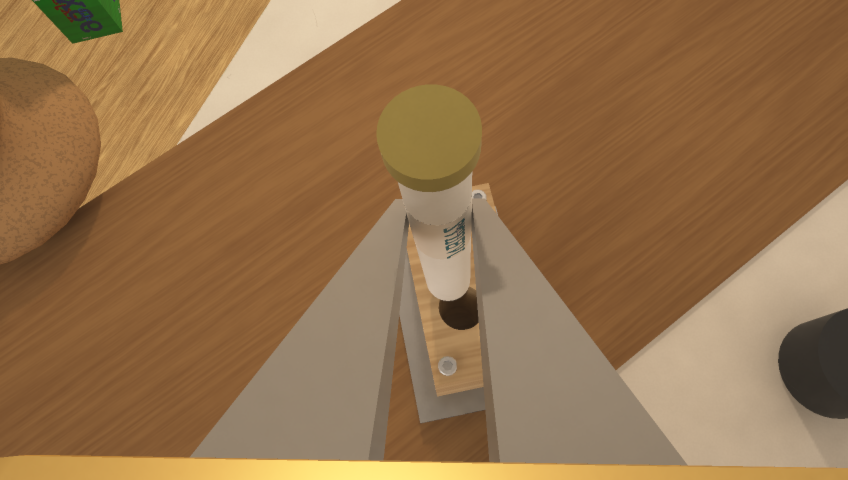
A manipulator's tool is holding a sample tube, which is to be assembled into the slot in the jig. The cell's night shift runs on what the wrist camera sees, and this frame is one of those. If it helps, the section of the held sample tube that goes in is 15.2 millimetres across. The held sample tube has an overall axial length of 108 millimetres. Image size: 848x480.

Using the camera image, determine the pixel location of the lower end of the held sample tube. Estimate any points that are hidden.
(448, 279)

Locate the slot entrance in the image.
(461, 307)

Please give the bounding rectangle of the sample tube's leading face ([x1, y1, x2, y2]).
[428, 261, 467, 299]

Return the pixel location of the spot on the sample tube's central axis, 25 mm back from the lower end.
(445, 260)

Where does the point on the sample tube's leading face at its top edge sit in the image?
(447, 261)

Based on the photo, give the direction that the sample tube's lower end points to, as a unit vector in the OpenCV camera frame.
[0.08, 0.29, 0.95]

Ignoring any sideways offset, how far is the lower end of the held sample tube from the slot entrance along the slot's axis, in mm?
Can't tell exactly when looking along the axis: roughly 0 to 16 mm. A look from the side would settle it.

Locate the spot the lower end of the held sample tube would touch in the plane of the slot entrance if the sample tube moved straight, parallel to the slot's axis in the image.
(448, 283)

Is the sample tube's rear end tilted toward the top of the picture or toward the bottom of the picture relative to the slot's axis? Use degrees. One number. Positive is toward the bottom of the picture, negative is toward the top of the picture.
1

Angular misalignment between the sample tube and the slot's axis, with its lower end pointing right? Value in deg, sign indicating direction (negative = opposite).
2

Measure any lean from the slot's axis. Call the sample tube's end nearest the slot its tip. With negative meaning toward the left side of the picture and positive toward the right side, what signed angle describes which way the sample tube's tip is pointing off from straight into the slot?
+2°

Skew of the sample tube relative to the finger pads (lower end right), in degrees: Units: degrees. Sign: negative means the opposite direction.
2

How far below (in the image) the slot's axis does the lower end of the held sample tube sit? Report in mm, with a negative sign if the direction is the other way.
-9

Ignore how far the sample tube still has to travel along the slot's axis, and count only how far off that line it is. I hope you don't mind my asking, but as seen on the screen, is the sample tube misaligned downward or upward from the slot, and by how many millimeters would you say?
Upward, 9 mm
